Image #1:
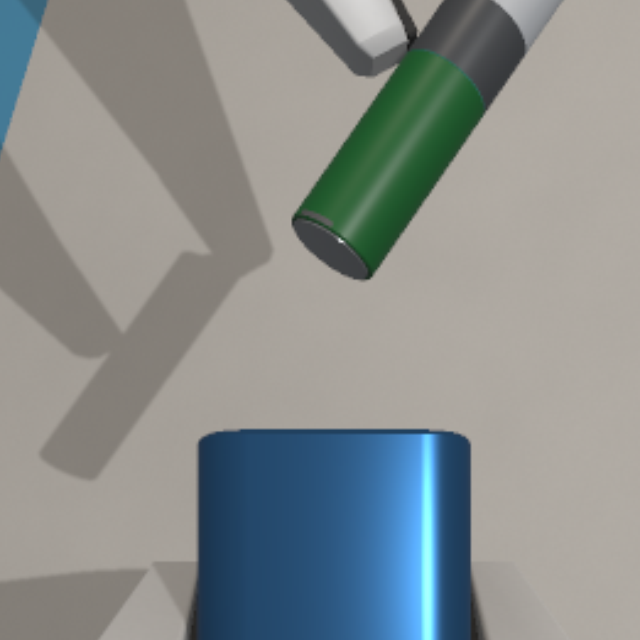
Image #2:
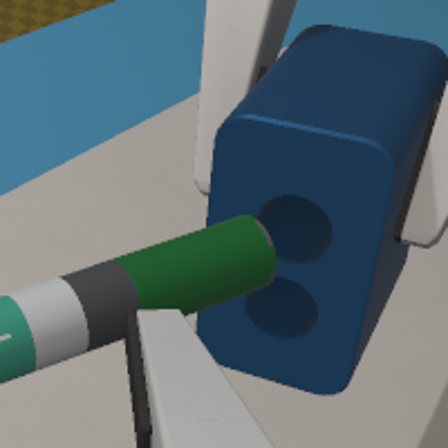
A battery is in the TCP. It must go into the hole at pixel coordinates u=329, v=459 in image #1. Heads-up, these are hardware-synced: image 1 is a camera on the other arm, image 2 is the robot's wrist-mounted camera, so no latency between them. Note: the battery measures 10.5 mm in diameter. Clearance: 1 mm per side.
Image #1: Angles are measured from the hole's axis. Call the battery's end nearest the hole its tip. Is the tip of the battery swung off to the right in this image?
No.
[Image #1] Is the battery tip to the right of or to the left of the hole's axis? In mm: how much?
Right, 0.1 mm
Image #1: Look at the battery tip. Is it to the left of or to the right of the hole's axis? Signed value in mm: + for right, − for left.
0.1
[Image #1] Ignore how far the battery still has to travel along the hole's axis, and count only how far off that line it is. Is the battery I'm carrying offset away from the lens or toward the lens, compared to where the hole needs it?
It's offset toward the lens.
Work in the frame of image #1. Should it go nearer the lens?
No
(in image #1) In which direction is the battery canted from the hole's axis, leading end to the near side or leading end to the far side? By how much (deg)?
Near side, 1°
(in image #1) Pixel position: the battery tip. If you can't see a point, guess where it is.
[329, 251]
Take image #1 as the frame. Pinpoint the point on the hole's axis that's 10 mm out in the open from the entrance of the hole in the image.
[329, 371]
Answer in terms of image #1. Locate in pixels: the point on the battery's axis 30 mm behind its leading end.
[485, 26]
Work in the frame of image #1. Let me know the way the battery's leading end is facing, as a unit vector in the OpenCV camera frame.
[-0.56, 0.83, -0.05]
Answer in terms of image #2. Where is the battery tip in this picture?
[255, 250]
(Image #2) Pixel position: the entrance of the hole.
[293, 230]
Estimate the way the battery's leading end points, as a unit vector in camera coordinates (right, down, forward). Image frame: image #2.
[0.88, -0.32, 0.34]
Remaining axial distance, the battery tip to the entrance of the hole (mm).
20.9 mm
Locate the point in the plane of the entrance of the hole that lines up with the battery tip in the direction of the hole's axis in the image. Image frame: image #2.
[300, 183]
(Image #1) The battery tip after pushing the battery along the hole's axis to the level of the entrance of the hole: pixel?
[329, 445]
